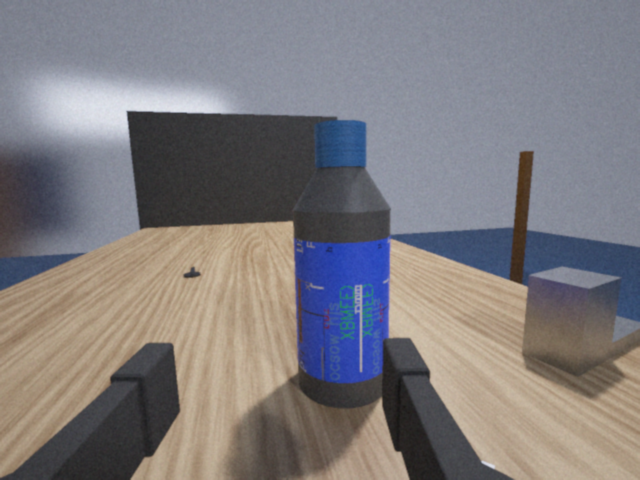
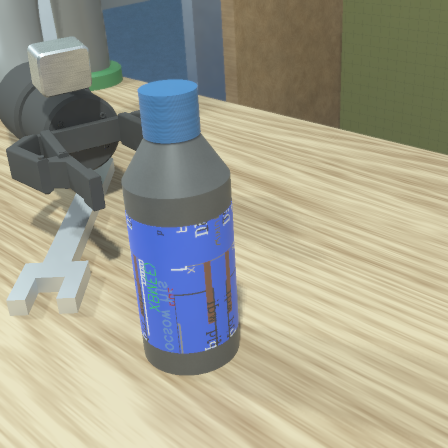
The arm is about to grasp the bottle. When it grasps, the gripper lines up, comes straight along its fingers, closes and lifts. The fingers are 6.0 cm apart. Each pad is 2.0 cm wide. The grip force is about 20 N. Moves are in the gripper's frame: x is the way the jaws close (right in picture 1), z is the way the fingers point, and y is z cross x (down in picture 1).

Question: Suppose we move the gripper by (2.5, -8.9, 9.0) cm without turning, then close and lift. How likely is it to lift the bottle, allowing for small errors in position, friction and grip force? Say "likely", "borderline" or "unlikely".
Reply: borderline
